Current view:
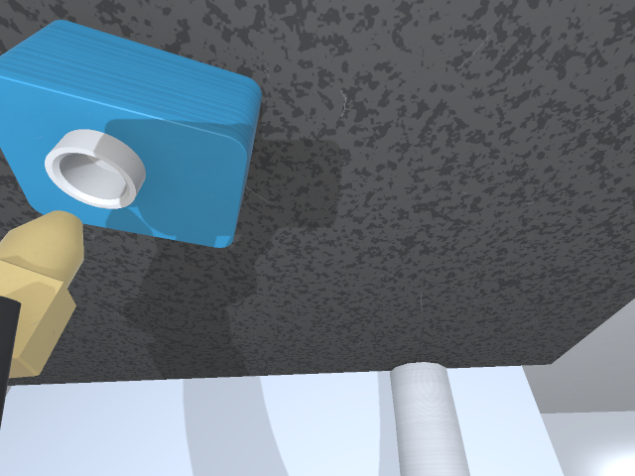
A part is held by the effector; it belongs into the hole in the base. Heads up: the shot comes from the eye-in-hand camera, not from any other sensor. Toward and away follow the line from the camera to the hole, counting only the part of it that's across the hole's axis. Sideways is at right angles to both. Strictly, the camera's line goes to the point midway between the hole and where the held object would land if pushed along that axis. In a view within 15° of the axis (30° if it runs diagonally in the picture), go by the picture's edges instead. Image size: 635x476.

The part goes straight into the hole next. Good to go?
Yes. It's lined up and straight, so slide it straight in.
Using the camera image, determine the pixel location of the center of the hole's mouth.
(92, 180)
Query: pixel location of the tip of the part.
(66, 220)
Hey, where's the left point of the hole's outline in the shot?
(58, 163)
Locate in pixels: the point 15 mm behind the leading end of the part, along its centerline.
(39, 259)
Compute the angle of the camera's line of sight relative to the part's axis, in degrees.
57.8
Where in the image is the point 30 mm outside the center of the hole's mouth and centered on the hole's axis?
(45, 249)
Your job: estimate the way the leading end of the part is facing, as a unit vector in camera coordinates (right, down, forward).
[0.00, -0.77, 0.64]
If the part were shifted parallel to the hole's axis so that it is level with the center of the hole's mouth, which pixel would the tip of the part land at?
(93, 181)
